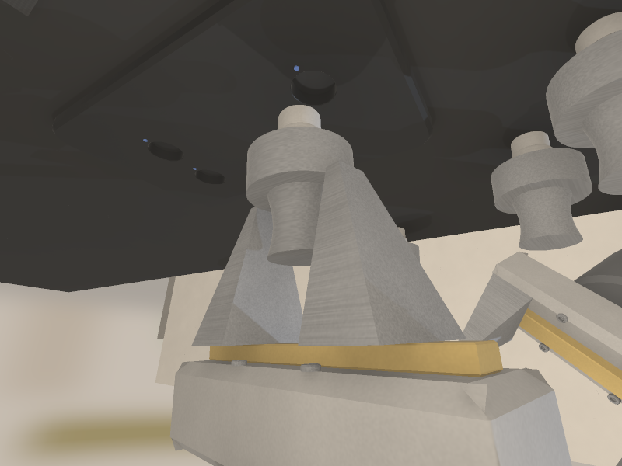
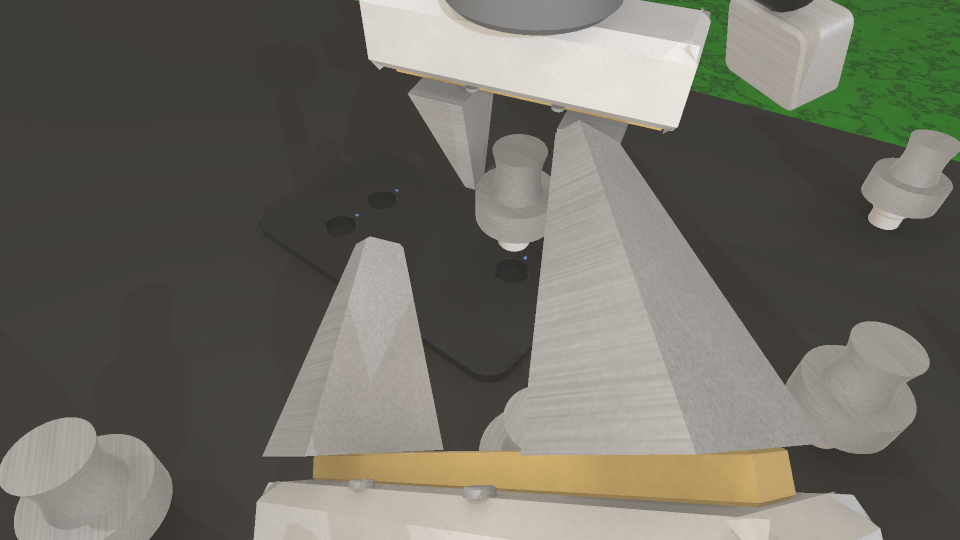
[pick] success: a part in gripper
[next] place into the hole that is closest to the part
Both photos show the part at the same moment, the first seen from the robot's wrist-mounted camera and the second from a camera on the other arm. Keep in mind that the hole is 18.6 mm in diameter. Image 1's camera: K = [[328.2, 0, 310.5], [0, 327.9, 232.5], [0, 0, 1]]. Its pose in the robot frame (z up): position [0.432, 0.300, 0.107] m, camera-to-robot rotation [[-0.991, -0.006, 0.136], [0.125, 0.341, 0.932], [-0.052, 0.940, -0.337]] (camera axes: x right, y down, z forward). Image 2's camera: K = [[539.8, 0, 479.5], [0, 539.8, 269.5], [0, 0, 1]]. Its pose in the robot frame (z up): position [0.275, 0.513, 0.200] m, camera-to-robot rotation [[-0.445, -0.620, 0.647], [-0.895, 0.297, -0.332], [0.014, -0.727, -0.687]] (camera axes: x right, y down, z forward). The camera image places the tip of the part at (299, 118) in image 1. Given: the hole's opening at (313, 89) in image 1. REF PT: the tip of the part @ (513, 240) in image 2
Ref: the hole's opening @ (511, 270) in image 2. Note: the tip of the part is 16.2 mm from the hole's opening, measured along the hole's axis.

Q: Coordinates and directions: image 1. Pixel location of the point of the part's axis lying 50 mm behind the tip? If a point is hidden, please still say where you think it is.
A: (302, 243)

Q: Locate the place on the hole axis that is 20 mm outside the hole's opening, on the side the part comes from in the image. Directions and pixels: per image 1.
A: (310, 130)

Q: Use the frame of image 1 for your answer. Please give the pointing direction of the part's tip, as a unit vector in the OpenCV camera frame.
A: [-0.03, -0.95, 0.30]

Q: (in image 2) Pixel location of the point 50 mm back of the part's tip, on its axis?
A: (519, 160)

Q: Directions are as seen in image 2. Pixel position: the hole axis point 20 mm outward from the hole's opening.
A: (513, 241)

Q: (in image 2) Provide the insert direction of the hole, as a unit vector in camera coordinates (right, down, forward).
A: [-0.01, 0.73, 0.69]

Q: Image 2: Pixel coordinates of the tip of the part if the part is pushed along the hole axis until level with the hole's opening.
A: (511, 263)

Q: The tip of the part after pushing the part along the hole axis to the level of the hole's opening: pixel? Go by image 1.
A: (301, 85)

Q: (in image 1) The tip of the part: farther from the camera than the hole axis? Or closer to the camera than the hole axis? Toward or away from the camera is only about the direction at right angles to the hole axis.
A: Closer

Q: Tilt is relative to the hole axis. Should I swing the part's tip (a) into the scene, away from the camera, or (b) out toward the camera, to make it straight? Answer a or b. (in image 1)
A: a
